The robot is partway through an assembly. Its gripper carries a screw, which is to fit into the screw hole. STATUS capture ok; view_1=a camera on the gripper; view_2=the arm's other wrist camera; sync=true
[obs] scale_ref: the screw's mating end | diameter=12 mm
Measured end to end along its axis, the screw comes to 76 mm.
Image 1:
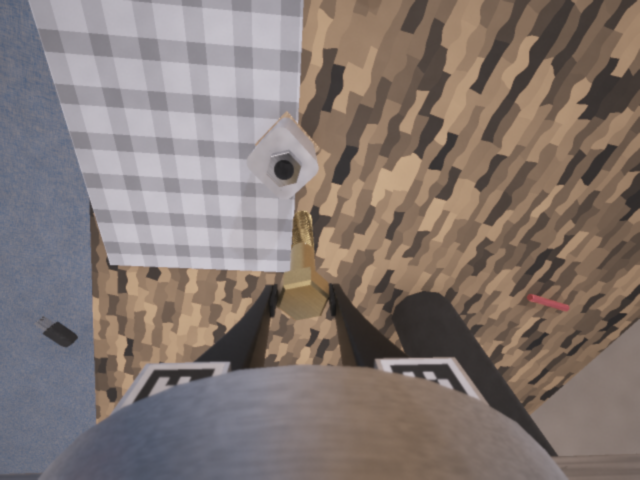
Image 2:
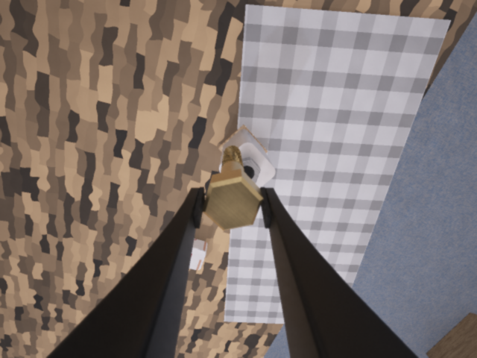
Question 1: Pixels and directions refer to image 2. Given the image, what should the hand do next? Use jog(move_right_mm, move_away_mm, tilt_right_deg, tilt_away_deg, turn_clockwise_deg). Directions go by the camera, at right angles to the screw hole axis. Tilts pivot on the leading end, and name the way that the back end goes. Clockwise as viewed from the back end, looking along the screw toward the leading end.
jog(8.8, 24.7, 0, 2, 0)
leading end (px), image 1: (302,218)
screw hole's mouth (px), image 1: (283,170)
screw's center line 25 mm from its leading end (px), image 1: (302,238)
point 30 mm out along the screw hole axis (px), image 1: (281,183)
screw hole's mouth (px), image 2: (246,173)
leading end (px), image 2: (232,153)
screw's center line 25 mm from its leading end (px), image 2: (232,164)
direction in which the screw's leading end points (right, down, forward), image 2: [0.00, -0.35, 0.94]
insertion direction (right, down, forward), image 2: [0.00, -0.38, 0.92]
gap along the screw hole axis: 26 mm
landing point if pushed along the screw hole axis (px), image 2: (232,145)
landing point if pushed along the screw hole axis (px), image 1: (302,203)
